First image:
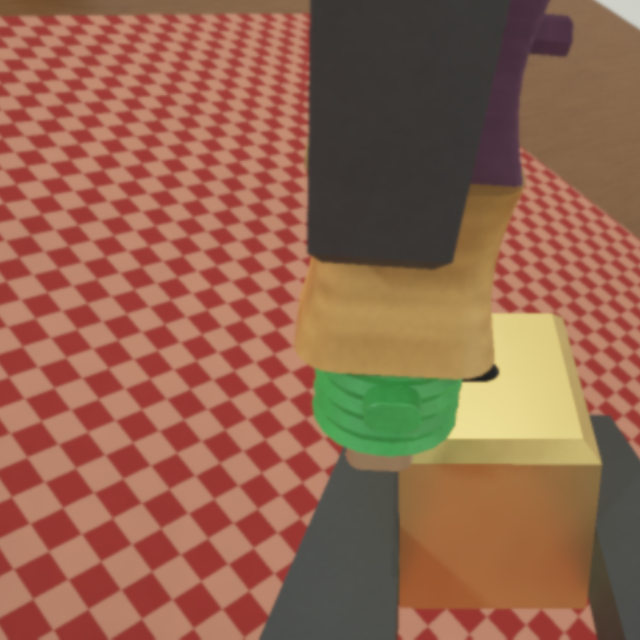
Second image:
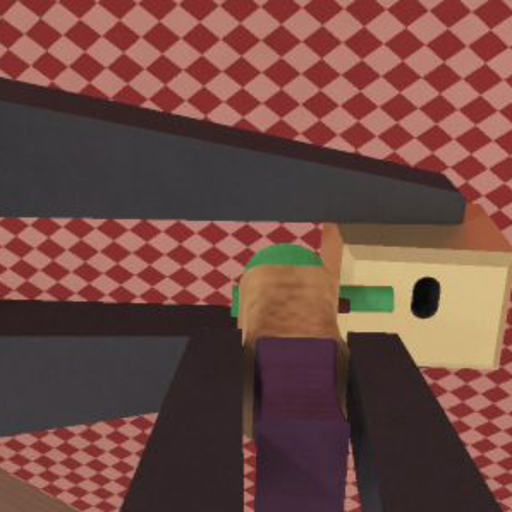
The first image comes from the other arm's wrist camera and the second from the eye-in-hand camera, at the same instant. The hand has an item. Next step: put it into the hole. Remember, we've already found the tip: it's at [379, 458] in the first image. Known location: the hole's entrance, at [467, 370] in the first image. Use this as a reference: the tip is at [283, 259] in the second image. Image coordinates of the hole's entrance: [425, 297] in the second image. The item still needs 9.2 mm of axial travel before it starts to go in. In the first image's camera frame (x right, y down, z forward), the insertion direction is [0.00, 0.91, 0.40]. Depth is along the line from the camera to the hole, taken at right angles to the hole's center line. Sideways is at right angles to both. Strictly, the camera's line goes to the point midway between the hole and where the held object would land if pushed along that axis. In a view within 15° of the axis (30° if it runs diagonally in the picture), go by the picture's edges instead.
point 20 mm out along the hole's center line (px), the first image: [471, 237]
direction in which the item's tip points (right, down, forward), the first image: [-0.11, 0.89, 0.44]
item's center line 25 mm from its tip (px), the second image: [290, 349]
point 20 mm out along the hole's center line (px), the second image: [454, 355]
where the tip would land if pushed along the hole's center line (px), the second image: [278, 237]
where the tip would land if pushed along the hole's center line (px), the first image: [380, 528]
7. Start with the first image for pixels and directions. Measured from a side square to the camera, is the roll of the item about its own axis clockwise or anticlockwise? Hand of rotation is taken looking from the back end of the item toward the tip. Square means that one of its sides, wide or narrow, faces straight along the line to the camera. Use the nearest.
anticlockwise
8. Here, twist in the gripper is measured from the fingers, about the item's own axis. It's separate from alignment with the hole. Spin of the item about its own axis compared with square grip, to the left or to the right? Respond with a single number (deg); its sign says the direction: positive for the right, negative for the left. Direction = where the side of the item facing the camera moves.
0
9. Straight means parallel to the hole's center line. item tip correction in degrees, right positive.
6
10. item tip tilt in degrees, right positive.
-6
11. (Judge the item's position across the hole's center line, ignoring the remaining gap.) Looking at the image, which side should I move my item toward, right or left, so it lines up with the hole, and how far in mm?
Right, 10 mm
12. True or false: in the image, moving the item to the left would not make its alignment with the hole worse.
False
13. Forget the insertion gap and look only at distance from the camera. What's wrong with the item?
Too close to the camera.
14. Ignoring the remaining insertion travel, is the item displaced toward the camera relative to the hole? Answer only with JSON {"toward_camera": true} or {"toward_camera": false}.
{"toward_camera": true}
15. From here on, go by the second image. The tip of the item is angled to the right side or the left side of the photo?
It is angled to the right side.
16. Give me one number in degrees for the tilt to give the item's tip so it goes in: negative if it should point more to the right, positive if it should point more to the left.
+5°
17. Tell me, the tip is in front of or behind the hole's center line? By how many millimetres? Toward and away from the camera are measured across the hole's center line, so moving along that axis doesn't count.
21 mm in front
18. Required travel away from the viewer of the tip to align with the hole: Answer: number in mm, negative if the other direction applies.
+21
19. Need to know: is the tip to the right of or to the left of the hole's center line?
left
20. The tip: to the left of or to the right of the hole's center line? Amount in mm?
21 mm left
